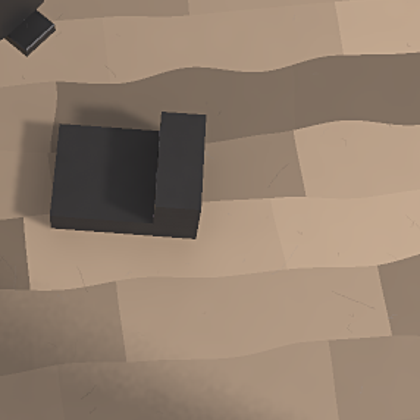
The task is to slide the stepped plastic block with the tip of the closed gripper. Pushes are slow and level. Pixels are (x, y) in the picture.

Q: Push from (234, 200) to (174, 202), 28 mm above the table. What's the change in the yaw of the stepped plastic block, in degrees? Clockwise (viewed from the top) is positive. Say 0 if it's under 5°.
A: 18

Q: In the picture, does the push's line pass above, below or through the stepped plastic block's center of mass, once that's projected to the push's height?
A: Below it

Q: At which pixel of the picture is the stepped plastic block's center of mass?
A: (141, 177)

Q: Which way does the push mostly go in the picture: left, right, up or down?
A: left
